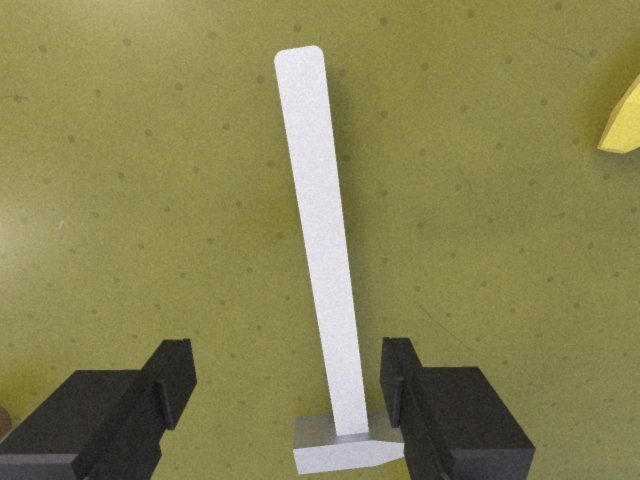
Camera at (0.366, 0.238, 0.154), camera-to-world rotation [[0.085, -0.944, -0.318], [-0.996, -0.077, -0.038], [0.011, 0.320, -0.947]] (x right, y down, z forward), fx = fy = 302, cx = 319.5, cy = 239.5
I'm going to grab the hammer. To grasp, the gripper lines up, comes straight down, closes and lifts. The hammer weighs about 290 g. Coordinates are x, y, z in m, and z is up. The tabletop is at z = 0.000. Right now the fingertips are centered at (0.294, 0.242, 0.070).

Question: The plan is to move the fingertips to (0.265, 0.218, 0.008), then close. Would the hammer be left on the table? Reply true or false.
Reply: false

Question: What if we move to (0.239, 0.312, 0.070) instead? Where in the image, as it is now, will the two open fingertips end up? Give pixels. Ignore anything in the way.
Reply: (17, 466) and (180, 464)

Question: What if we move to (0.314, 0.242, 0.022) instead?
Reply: (231, 253) and (365, 253)

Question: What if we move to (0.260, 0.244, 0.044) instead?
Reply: (215, 381) and (353, 380)

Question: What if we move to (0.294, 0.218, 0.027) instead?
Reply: (279, 299) and (410, 299)
